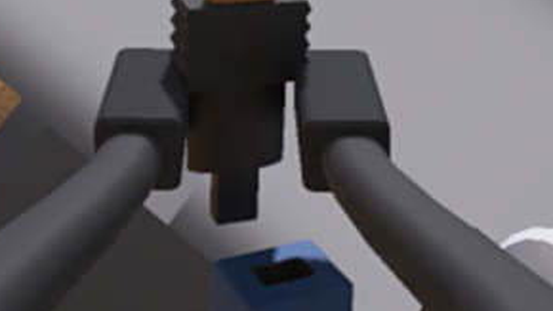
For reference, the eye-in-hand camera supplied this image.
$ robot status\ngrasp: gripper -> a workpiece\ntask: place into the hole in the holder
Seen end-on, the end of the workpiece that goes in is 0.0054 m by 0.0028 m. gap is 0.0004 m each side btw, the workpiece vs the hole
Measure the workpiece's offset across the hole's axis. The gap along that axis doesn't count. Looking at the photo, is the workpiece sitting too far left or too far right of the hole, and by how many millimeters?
Too far left, 6 mm

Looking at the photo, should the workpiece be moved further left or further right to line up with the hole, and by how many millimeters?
Further right, 6 mm

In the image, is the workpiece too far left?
Yes

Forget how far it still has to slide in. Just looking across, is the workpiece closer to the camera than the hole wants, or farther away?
farther away

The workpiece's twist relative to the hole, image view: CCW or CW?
CW

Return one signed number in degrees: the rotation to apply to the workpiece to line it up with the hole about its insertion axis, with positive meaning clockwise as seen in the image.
-6

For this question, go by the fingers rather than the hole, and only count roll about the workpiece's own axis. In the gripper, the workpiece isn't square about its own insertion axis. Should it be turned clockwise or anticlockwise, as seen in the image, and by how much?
clockwise, 20°

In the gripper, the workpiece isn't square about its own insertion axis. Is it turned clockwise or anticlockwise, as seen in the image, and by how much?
anticlockwise, 20°
